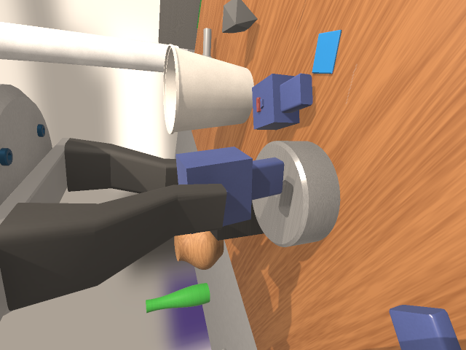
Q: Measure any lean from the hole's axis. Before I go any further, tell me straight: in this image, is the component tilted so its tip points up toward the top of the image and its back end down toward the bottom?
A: Yes
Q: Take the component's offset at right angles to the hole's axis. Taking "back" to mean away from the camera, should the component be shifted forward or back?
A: back
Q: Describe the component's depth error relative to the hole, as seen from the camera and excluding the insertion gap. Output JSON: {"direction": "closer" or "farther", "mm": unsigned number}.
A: {"direction": "closer", "mm": 13.1}
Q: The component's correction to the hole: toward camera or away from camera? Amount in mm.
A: Away from camera, 13.1 mm.
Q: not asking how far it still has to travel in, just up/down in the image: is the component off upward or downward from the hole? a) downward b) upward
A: b
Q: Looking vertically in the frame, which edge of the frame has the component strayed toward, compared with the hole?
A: The top edge
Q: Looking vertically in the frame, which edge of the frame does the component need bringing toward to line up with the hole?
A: The bottom edge
